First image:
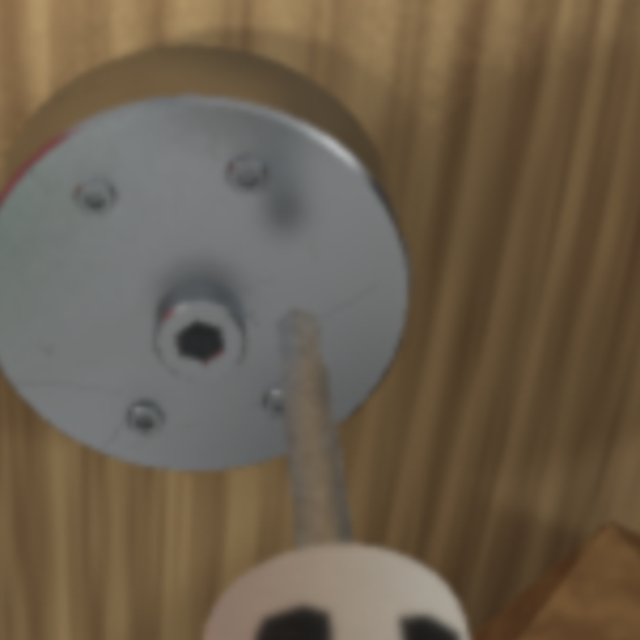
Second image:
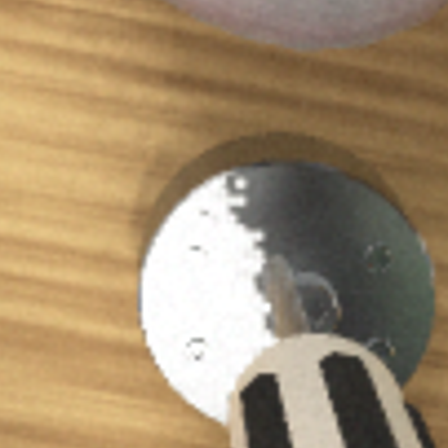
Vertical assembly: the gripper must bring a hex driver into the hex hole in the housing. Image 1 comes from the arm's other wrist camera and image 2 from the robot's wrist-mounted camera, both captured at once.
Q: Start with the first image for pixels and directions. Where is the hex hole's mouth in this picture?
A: (200, 343)
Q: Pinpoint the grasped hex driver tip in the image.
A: (298, 325)
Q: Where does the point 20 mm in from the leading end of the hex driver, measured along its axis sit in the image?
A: (312, 440)
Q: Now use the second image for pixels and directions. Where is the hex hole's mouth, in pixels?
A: (307, 313)
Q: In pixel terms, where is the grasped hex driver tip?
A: (274, 268)
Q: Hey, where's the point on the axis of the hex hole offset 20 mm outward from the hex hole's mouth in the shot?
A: (322, 370)
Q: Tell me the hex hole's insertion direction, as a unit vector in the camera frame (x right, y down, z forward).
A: [0.08, -0.15, 0.99]
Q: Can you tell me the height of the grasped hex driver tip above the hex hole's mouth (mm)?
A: 8
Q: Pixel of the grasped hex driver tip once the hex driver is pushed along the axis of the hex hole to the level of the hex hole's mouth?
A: (270, 249)
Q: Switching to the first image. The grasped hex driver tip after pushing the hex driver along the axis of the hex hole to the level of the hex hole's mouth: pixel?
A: (293, 287)
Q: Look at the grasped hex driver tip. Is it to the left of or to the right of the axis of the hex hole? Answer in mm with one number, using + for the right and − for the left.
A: 10
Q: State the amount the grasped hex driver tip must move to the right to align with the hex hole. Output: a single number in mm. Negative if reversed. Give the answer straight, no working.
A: -10
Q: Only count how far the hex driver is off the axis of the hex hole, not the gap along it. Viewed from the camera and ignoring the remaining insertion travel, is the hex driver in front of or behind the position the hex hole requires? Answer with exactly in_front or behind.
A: in_front
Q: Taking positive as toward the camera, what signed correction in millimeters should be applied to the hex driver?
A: -6 mm
